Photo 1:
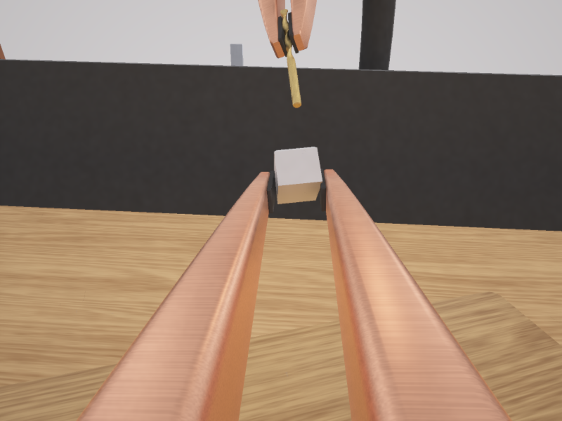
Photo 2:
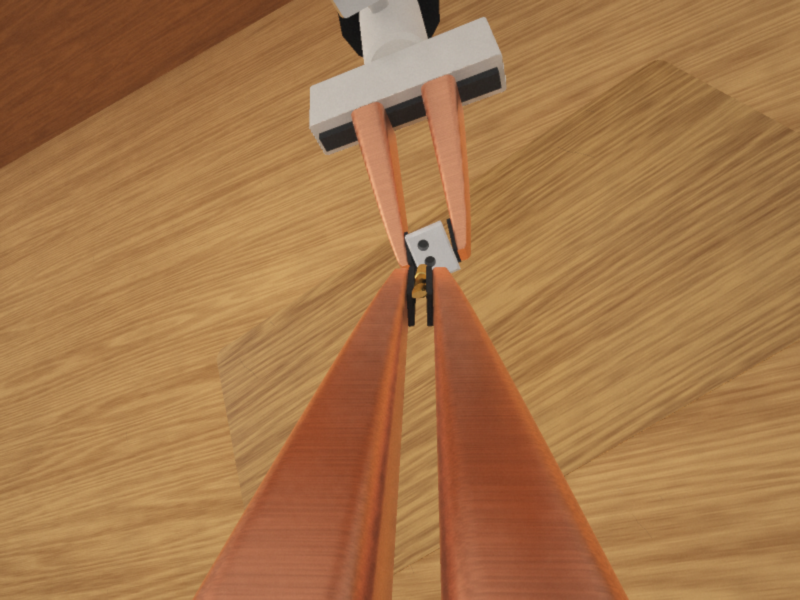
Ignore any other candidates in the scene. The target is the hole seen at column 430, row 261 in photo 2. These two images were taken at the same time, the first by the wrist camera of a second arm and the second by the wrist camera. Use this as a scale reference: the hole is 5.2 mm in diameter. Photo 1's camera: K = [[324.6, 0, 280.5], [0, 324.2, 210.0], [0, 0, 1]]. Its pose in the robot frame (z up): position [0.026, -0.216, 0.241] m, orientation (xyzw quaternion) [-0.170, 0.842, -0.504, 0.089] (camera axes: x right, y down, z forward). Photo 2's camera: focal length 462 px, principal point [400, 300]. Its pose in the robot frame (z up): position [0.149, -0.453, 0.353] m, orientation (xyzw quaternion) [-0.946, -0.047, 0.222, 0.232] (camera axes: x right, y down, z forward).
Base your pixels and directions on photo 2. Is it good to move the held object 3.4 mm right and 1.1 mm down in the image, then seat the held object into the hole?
Yes. It's already straight, so go ahead.
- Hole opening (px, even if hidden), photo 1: [298, 162]
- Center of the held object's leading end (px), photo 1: [297, 105]
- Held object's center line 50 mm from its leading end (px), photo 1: [285, 20]
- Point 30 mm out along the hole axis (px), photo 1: [290, 105]
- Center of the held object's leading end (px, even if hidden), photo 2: [422, 268]
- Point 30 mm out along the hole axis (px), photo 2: [431, 272]
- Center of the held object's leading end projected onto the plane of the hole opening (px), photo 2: [422, 259]
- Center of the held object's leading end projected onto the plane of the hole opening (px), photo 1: [305, 159]

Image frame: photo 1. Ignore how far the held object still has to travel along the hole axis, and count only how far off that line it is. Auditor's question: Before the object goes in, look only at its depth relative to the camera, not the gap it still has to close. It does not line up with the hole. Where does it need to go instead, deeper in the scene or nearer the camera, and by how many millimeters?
Deeper in the scene, 1.9 mm

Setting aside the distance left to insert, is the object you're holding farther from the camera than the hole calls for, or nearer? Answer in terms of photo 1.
Nearer

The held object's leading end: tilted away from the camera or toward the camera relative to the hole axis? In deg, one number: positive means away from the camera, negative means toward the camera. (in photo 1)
2

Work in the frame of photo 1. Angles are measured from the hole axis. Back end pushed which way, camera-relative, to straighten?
Away from the camera.
